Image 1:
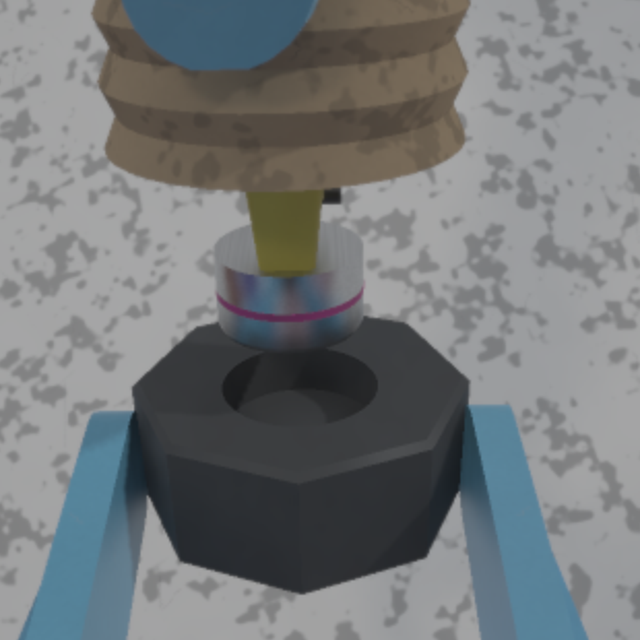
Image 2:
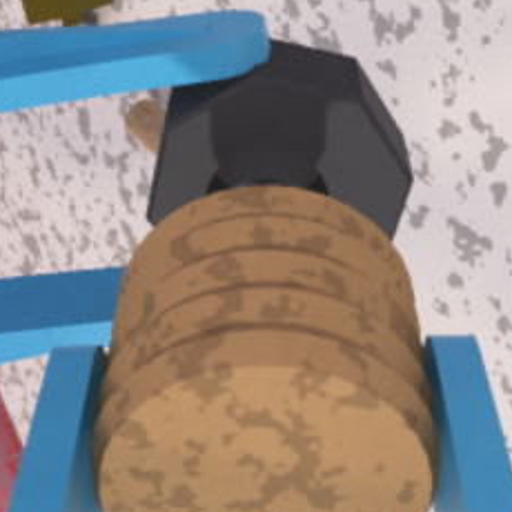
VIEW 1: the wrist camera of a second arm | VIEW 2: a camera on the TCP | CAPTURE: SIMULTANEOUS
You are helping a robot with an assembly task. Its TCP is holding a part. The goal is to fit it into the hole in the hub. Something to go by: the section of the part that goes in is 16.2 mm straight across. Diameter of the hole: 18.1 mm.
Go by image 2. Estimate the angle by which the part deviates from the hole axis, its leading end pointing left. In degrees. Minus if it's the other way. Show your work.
Leading end at [267, 225]
50 mm back along its center line: [265, 473]
If it were straight, that would be at [267, 472]
The difference has a component of 2.1 px left
At about 9.61 px/mm, that's 2.1 / 9.61 = 0.2 mm
Its back end leans asin(0.2 / 50) = 0° that way
Final answer: 0
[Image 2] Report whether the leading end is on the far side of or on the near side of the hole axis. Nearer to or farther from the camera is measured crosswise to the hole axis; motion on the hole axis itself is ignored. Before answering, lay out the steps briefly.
Image 2: leading end at [267, 225], hole at [267, 201]
Image 1: leading end at [290, 320], hole at [299, 384]
Let g be the gap along the axis, d the offset away from image 2's camera, and s the offset to the right in image 2
s ≈ 0.0 mm
In image 2 it looks 3.3 mm out along the axis: 0.49 g + 0.87 d = 3.3
In image 1 it looks 7.2 mm out along the axis: 0.86 g - 0.09 d + 0.5 s = 7.2
Solving: g = 8.3 mm, d = -0.9 mm
Final answer: Near side
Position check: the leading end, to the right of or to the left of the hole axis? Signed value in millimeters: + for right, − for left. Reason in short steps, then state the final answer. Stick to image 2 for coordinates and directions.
Leading end at [267, 225], hole at [267, 201]
Gap along the axis ≈ 8.3 mm
Pushed straight in, it lands at [267, 196]
Its miss has a component of 0.1 px right
Scale that way ≈ 6.82 px/mm
Offset = 0.1 / 6.82 = 0.0 mm
Final answer: 0.0
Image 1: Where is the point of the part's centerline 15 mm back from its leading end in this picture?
[286, 194]
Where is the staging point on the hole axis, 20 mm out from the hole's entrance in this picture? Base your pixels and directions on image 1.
[295, 223]
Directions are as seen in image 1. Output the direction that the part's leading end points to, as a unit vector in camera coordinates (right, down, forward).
[0.02, 0.81, 0.59]
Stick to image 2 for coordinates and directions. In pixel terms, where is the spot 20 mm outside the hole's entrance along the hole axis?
[267, 276]
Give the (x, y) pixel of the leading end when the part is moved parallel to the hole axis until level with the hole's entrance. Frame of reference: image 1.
[292, 383]
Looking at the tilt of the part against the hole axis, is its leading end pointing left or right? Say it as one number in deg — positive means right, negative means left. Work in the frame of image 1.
0
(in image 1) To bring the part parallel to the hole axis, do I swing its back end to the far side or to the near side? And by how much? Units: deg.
0°
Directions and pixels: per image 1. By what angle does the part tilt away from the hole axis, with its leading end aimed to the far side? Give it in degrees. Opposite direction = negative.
0
